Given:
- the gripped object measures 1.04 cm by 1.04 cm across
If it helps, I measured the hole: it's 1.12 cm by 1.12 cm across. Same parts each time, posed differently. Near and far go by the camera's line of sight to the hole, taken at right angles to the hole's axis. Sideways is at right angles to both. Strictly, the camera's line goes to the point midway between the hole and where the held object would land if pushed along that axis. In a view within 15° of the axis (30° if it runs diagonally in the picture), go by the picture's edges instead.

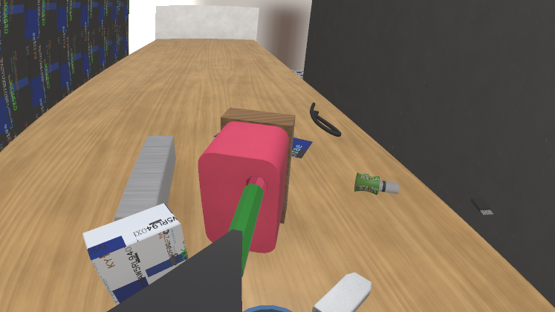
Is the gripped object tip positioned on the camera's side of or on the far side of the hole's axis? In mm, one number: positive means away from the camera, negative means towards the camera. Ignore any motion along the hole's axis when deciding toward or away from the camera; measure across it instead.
-0.2
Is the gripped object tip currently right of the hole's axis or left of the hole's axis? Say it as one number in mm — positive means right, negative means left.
-0.1
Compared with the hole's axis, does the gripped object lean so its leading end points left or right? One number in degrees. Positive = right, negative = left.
-1
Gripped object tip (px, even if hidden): (254, 191)
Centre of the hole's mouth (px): (256, 185)
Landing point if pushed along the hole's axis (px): (256, 185)
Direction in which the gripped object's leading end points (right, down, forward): [0.00, -0.38, 0.92]

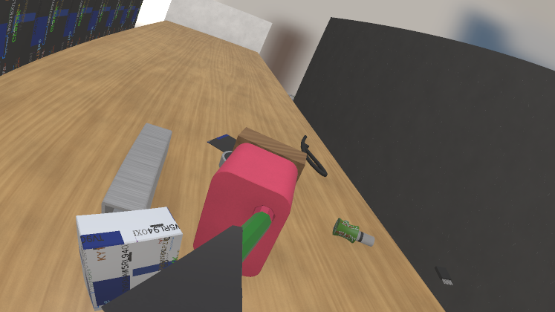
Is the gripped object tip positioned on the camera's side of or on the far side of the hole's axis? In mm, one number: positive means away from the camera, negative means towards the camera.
1.9
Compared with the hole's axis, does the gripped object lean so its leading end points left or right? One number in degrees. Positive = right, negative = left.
9
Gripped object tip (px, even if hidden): (262, 220)
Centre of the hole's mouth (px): (263, 215)
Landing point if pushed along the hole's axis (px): (263, 217)
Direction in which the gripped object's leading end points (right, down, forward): [0.09, 0.00, 1.00]

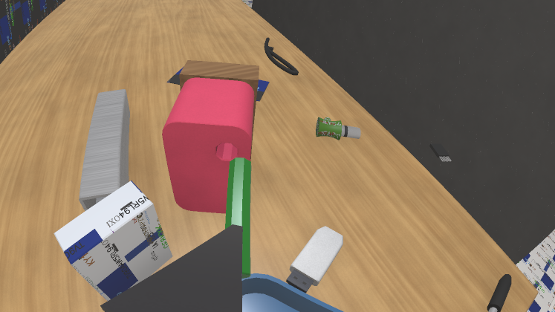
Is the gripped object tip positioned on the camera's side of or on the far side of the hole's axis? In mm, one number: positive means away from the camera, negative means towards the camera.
-2.8
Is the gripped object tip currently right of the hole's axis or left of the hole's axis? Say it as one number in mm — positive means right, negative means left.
7.7
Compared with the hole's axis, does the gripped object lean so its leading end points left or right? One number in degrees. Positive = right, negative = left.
-1
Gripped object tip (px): (240, 163)
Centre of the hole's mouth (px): (226, 152)
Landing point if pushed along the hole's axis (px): (241, 149)
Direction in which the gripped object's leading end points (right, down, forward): [-0.11, -0.75, 0.65]

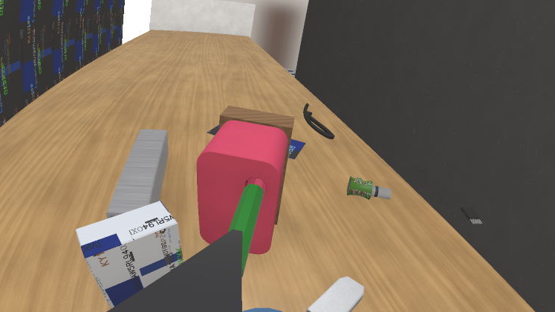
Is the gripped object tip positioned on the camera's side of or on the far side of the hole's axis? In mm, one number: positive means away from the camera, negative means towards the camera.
0.0
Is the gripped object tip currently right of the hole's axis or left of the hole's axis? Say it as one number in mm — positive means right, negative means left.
0.0
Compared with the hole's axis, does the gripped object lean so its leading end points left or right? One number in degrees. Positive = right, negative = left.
0
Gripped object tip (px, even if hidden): (254, 191)
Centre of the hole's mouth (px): (255, 187)
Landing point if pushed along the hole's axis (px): (255, 187)
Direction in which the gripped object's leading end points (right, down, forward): [0.00, -0.38, 0.92]
